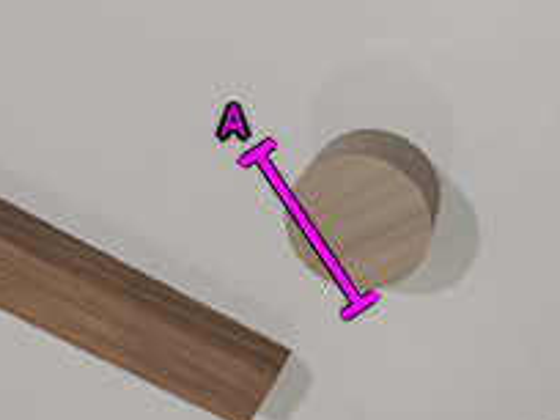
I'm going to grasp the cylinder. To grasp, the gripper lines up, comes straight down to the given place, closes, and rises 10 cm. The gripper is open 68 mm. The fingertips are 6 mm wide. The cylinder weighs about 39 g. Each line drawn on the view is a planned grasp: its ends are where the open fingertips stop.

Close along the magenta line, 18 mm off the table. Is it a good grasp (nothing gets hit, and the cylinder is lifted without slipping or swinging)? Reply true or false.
false
